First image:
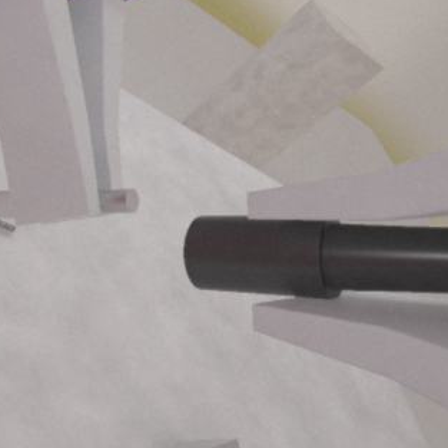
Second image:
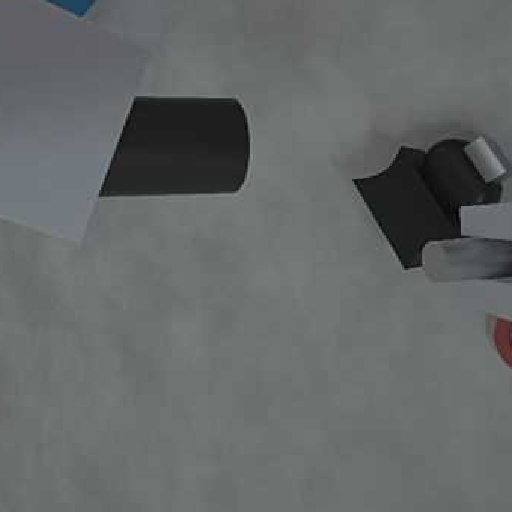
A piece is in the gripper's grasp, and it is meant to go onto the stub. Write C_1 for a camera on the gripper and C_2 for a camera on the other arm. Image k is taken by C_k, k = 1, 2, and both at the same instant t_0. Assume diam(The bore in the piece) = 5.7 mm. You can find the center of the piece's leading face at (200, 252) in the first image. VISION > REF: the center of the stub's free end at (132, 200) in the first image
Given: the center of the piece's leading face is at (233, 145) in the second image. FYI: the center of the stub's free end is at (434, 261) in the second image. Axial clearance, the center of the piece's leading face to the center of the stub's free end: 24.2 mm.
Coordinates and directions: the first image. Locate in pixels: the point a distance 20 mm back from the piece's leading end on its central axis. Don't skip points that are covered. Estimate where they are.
(321, 256)
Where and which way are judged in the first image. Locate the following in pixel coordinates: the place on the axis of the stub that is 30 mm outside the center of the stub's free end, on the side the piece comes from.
(267, 196)
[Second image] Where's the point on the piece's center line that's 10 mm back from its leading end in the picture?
(161, 146)
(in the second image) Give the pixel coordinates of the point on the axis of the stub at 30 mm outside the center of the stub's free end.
(217, 276)
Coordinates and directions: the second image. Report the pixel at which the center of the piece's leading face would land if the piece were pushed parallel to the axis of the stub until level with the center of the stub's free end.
(389, 144)
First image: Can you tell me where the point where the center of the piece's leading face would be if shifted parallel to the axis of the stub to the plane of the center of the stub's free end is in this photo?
(90, 249)
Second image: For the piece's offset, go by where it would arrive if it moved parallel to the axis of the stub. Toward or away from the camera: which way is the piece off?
Away from the camera
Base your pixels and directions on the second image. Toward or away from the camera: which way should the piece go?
Toward the camera
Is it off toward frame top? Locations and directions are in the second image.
Yes
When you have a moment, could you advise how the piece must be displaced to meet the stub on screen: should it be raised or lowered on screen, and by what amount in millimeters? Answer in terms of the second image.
Lowered, 16.4 mm
